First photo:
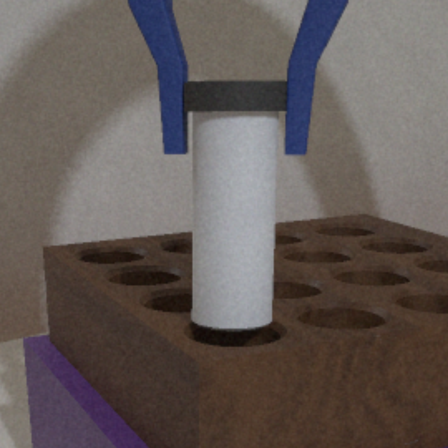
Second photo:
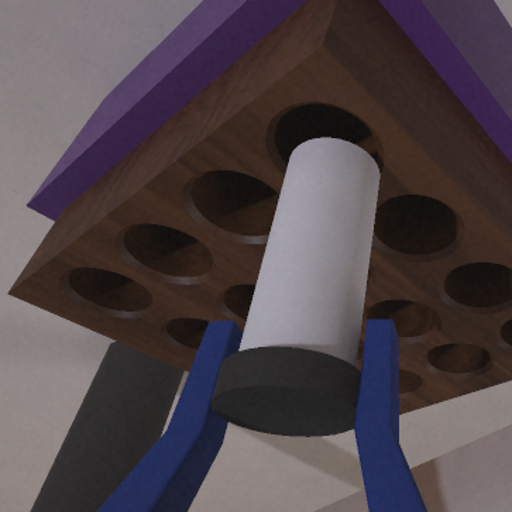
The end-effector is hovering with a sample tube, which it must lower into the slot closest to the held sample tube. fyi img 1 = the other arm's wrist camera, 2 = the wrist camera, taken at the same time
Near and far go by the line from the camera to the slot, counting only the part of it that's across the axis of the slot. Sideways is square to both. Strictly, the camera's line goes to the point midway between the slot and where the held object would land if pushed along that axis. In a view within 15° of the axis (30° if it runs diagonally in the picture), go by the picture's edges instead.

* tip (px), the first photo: [231, 322]
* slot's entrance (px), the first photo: [235, 330]
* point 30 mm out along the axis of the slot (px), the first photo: [236, 238]
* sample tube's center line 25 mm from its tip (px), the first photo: [233, 245]
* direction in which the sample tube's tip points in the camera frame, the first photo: [0.01, 0.95, 0.32]
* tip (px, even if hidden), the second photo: [335, 169]
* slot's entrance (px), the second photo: [325, 152]
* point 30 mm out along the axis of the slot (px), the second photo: [306, 228]
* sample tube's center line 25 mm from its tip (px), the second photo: [322, 236]
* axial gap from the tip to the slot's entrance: 1.0 mm
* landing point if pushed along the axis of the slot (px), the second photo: [336, 167]
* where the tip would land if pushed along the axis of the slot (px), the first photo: [231, 324]
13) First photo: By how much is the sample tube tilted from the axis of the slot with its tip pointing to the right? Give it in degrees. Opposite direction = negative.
0
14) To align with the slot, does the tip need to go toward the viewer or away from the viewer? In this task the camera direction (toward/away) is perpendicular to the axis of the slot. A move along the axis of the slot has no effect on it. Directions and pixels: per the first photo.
toward
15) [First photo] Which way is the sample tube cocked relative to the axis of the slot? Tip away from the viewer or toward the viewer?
toward
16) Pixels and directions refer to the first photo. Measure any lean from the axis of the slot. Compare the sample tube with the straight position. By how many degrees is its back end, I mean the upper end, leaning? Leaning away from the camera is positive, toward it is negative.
+4°
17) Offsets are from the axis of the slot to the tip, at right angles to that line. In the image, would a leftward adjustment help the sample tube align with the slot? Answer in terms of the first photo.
No
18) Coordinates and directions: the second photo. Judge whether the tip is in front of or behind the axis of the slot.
behind
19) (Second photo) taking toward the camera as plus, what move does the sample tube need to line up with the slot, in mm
+4.5 mm
